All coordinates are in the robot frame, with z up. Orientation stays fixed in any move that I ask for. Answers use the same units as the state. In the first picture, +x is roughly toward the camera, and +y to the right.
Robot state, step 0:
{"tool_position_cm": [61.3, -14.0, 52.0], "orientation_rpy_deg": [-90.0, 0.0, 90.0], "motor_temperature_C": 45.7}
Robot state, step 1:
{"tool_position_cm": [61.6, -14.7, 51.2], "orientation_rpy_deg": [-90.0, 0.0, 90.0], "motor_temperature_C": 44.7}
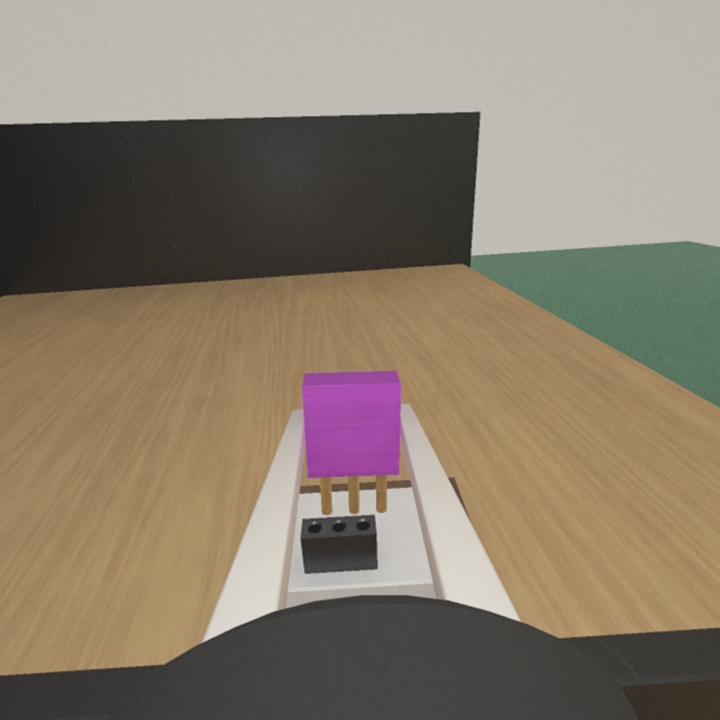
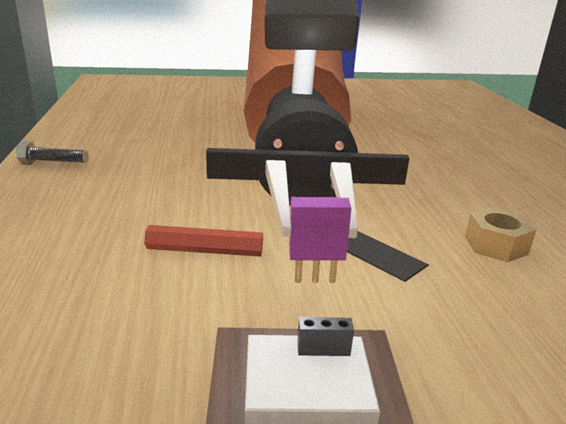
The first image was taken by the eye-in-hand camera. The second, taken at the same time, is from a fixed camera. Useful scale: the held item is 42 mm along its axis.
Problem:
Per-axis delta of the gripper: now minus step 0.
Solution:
[0.3, -0.7, -0.8]
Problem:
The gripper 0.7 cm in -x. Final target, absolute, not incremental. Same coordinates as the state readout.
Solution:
[60.9, -14.7, 51.2]
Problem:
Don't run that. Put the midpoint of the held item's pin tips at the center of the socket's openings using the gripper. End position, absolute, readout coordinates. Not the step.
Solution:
[60.5, -15.2, 49.6]
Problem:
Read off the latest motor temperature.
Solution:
44.7 C
